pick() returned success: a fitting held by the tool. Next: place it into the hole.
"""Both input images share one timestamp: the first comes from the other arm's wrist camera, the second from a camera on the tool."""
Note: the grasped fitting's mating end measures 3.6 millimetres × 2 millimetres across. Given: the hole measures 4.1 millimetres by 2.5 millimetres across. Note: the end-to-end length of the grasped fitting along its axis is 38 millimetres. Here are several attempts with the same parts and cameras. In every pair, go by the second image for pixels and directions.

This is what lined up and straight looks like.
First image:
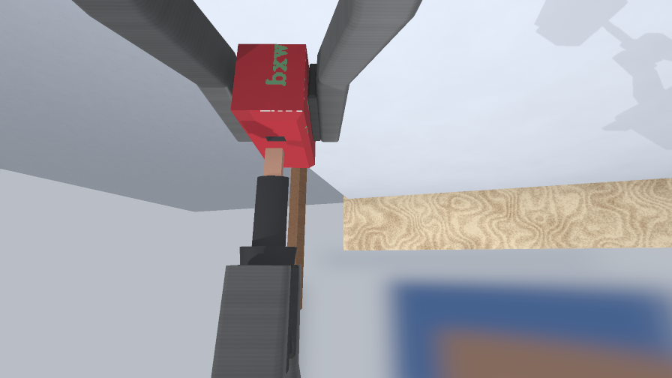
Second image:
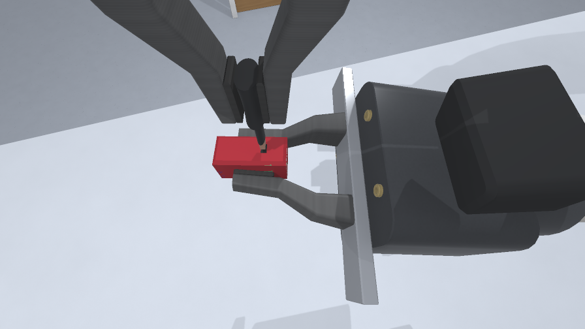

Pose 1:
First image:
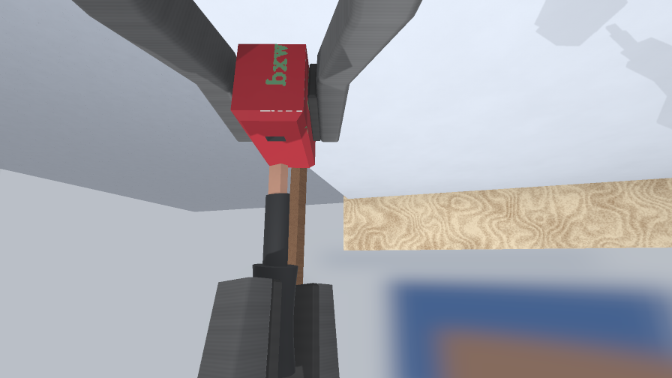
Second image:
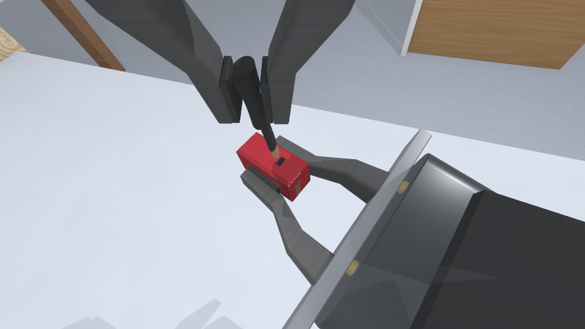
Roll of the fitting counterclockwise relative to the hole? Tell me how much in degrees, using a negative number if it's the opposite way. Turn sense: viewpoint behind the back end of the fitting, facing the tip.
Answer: 37
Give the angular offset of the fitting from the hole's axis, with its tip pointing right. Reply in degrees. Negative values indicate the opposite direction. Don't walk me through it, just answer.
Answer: 3
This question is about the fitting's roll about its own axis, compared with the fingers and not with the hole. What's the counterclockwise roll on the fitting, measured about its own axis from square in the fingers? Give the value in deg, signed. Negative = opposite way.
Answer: -1
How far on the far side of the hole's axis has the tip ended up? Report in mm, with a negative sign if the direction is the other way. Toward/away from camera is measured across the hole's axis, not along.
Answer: -1
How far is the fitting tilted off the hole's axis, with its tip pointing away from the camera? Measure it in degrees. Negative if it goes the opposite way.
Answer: -4
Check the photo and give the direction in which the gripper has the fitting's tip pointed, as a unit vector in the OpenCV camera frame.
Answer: [0.18, 0.57, 0.80]
